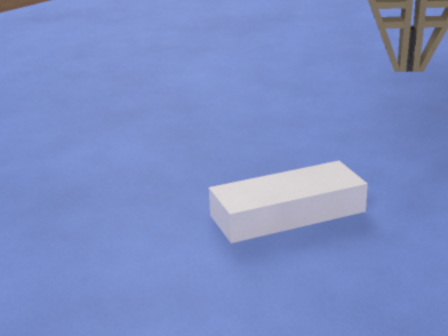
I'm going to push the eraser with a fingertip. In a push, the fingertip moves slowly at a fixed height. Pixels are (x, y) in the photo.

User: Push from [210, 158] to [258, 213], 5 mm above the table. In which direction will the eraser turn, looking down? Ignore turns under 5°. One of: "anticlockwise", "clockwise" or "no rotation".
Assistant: anticlockwise
